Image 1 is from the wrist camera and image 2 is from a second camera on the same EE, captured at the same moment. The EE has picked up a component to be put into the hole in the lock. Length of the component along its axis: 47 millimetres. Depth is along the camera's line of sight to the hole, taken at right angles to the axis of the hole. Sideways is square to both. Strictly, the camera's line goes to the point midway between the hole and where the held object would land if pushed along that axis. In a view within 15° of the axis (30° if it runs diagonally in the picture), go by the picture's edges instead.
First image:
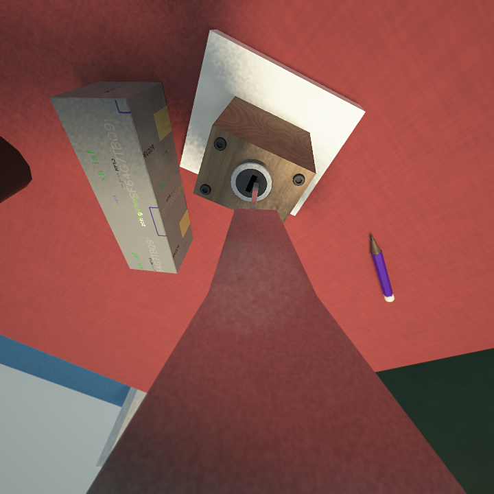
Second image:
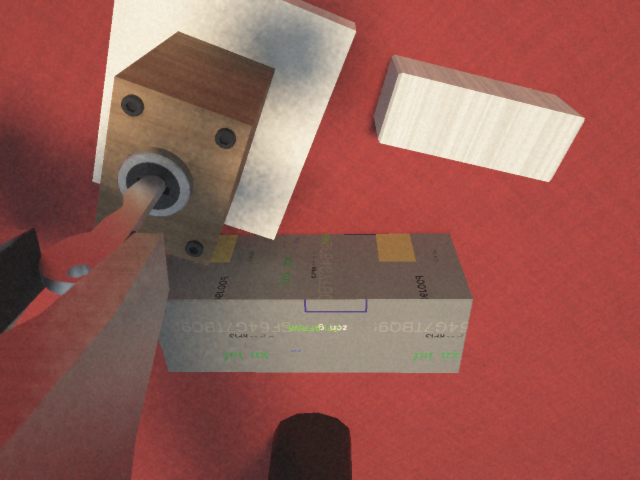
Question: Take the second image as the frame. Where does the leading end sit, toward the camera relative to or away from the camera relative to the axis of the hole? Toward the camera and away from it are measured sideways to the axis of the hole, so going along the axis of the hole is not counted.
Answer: Toward
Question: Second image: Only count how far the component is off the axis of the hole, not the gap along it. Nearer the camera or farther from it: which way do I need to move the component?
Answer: Farther from it.
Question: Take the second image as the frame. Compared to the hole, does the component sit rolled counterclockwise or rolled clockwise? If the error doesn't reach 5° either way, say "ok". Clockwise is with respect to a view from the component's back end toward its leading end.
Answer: Counterclockwise
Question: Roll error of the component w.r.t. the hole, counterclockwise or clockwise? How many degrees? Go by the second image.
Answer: 18.3° counterclockwise
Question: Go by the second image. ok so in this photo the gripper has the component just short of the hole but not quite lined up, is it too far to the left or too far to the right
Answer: too far to the left
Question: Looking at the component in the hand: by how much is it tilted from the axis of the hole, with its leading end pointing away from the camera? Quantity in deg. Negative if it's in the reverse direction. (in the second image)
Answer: 2.7
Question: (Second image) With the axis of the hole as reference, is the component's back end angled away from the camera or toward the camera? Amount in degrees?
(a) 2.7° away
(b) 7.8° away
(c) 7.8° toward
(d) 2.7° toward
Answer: d
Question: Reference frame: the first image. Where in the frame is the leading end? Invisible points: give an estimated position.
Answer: [256, 185]
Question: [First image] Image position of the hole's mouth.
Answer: [251, 183]
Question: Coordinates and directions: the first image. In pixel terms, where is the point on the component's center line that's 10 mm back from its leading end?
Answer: [254, 197]
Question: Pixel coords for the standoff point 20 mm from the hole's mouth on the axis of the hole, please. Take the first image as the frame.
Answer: [245, 207]
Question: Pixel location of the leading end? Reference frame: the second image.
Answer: [152, 179]
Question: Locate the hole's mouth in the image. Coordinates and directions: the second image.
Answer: [153, 186]
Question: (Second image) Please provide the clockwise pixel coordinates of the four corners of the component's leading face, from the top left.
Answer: [147, 175], [156, 175], [157, 183], [148, 182]
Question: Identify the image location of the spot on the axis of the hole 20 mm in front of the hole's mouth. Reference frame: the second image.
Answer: [125, 226]
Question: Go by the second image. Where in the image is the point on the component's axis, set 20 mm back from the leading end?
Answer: [125, 216]
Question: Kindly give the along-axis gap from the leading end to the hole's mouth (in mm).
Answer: 0.2
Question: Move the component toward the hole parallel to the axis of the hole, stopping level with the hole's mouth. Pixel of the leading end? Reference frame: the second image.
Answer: [152, 178]
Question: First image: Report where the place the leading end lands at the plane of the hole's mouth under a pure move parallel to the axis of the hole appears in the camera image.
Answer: [256, 184]
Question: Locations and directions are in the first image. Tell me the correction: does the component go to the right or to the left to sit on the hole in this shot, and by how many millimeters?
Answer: To the left, 2.4 millimeters
